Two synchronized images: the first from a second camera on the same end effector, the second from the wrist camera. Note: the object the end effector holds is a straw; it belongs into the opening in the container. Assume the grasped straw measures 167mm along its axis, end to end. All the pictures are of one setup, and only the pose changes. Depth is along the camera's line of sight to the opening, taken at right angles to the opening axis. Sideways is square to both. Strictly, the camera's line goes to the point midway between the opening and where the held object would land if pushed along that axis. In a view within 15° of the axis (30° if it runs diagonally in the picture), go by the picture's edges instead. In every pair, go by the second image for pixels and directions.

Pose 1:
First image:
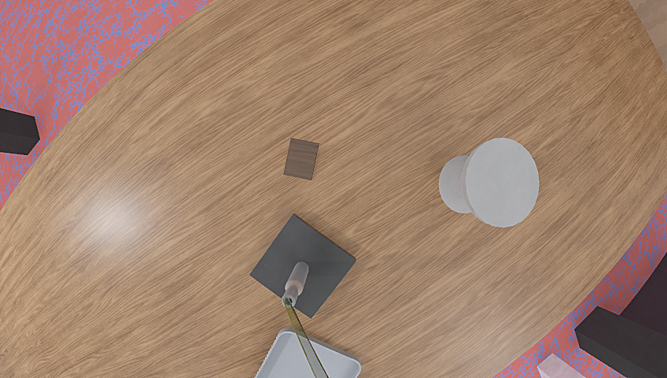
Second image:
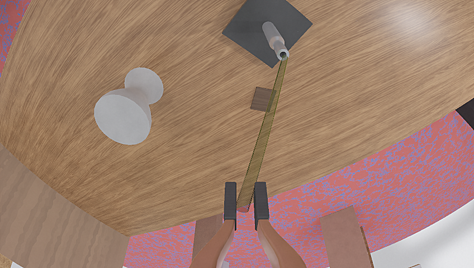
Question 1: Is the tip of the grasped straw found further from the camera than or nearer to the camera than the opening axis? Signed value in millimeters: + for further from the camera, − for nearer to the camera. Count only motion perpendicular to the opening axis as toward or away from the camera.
2.7

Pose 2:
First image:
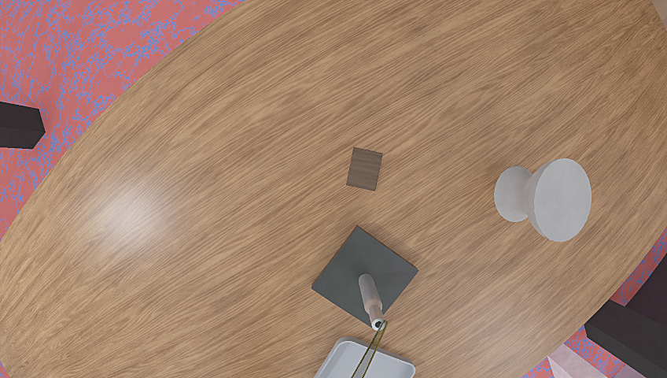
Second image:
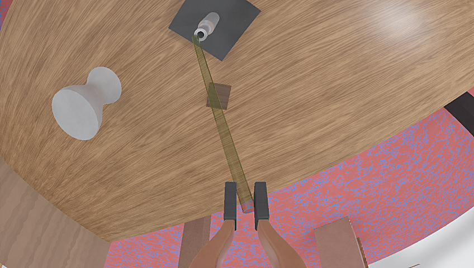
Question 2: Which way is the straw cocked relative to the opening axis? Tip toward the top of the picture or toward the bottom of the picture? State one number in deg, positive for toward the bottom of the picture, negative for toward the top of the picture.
-12.6
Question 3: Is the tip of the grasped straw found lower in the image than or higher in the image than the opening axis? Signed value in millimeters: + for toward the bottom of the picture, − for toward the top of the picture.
2.0
